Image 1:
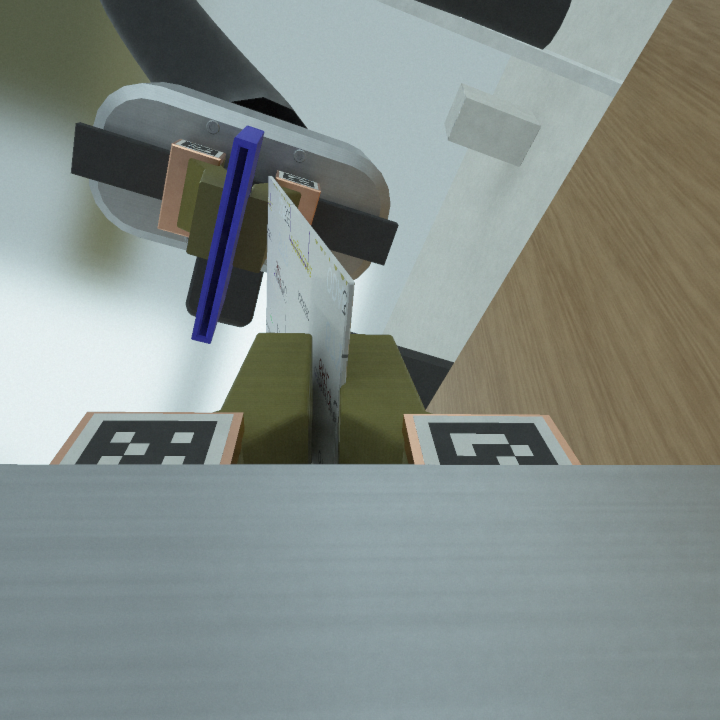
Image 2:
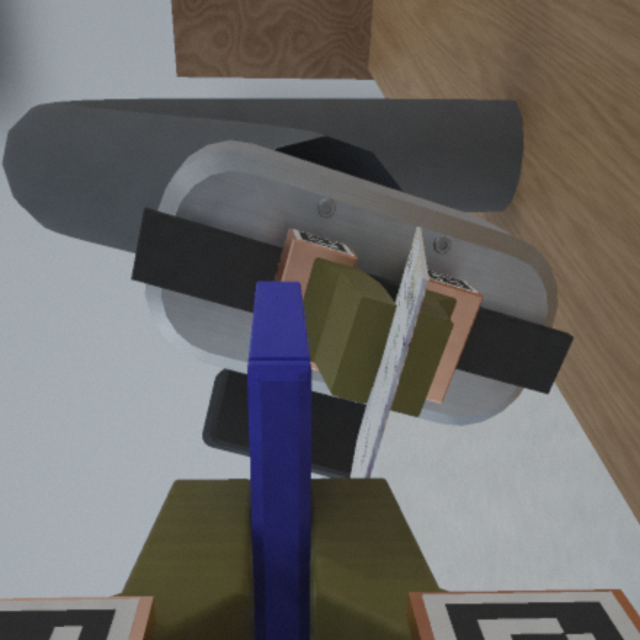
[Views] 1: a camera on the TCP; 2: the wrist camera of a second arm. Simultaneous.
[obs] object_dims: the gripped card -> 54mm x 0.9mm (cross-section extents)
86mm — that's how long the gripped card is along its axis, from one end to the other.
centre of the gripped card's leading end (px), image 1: (268, 275)
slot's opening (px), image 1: (221, 249)
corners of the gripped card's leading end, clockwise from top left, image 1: (268, 181), (271, 181), (268, 357), (265, 357)
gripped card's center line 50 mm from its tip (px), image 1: (296, 352)
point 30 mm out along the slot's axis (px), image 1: (205, 286)
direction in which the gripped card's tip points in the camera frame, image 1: [-0.26, -0.45, 0.86]
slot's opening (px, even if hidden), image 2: (280, 482)
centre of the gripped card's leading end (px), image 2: (373, 457)
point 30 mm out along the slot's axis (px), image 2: (280, 413)
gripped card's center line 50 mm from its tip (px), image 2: (383, 375)
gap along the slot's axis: 1.9 mm
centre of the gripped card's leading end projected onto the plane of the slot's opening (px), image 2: (374, 462)
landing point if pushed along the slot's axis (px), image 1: (268, 273)
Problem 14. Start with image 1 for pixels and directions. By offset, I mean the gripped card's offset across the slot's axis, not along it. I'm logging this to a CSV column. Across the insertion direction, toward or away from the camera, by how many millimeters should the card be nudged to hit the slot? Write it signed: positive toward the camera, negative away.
2.8
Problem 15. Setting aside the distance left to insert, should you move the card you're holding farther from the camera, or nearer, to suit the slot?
Nearer
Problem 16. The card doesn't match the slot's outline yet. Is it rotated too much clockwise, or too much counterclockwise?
It's rotated too much counterclockwise.
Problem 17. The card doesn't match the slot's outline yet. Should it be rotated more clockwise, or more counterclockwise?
It should be rotated more clockwise.
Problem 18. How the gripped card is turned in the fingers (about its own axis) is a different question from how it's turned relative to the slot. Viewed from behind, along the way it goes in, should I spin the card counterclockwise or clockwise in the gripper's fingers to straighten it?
counterclockwise
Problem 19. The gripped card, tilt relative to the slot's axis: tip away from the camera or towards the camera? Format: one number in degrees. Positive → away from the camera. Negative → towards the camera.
3
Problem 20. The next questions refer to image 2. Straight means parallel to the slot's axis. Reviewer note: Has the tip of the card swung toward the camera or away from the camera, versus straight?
The tip has swung 4° toward the camera.
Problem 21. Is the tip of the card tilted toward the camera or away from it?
toward
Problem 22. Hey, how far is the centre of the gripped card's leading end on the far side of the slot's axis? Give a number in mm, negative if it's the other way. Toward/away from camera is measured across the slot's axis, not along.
-1.1
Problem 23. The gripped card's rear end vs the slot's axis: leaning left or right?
right
